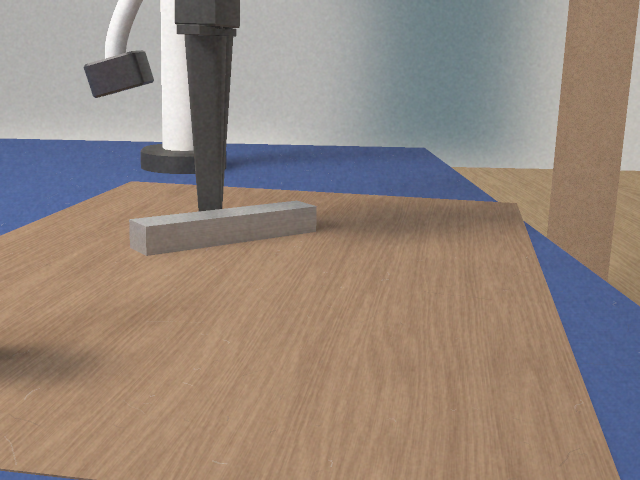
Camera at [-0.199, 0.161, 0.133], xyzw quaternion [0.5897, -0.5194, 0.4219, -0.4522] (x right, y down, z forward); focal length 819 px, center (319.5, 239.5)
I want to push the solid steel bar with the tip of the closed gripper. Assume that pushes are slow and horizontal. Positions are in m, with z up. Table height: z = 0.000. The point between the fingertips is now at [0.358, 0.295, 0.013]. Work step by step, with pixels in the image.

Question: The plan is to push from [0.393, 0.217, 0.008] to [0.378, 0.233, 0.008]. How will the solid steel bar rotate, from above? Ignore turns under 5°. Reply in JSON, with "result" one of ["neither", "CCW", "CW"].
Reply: Center of mass: [227, 225]
Path: [324, 216] to [299, 219]
The line of the push goes through the center of mass.
That leaves almost no lever to turn it.
Answer: {"result": "neither"}
